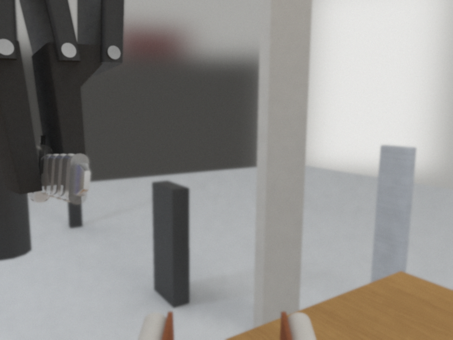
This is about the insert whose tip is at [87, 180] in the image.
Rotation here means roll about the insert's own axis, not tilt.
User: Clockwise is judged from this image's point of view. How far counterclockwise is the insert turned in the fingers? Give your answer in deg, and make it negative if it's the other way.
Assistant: -11
